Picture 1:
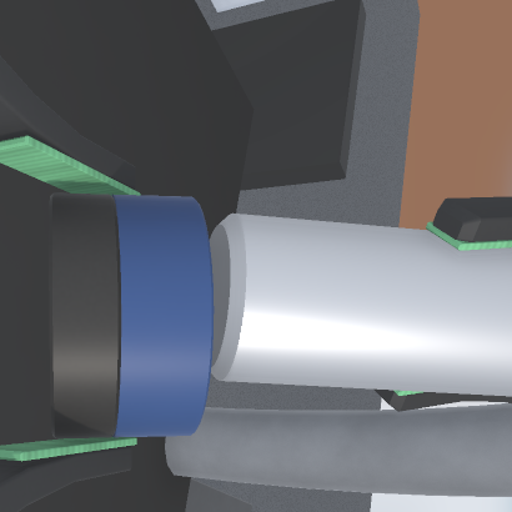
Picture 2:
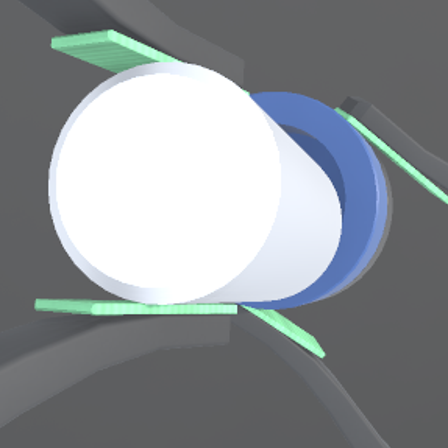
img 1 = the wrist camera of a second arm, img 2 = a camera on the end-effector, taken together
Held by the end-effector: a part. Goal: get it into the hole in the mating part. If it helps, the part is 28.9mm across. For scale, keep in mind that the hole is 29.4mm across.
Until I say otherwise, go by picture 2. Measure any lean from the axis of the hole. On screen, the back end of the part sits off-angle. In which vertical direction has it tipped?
Up
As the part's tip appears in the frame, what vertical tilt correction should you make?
Tip tilted up
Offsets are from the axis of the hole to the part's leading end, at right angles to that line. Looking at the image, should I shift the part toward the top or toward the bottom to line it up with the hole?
Shift it toward the top of the image.
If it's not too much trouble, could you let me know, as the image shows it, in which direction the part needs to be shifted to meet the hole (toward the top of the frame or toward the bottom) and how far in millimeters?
Toward the top of the frame, 4.6 mm
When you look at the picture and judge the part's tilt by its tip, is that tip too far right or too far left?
The tip is too far left.
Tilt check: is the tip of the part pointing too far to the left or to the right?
left
